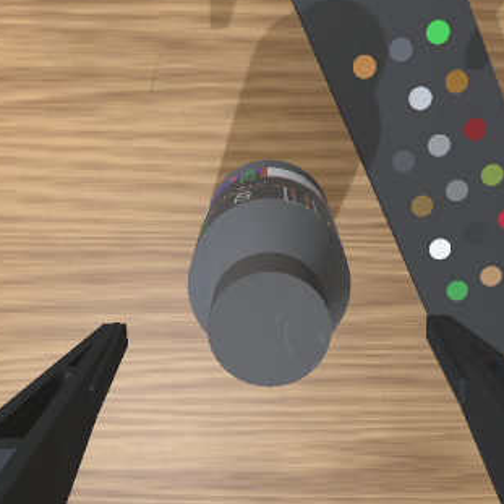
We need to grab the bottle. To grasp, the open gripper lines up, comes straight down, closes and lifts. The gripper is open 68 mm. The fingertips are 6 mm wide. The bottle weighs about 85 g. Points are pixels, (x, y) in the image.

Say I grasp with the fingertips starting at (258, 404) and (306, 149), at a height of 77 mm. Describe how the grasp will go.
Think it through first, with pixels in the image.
Way in: clear.
The fingers overlap it by 20 mm from their tips.
Width at the pads: 31 mm
Once gripped, the pads press on it about 30° from head-on.
Weight: about 85 g
Center of mass: (269, 257), 3 mm horizontally from the middle of where it's gripped
The pads can hold that.
Answer: It's held firmly, and lifts cleanly.
